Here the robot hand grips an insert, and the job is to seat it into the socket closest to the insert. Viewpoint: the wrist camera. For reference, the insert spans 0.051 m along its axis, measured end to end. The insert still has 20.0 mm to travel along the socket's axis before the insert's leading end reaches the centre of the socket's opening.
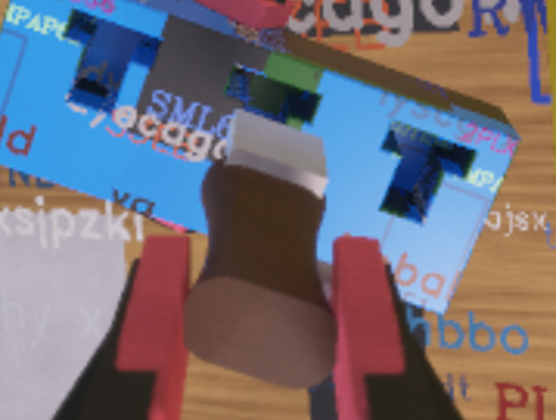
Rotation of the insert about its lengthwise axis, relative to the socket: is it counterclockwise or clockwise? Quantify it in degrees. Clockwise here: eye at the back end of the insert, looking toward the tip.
0 degrees
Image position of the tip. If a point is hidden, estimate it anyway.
(263, 162)
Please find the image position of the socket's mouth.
(262, 122)
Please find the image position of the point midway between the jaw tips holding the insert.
(261, 287)
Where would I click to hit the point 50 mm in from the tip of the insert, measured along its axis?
(260, 328)
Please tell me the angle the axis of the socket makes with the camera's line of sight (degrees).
17 degrees
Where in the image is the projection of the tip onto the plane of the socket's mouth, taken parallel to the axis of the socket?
(264, 120)
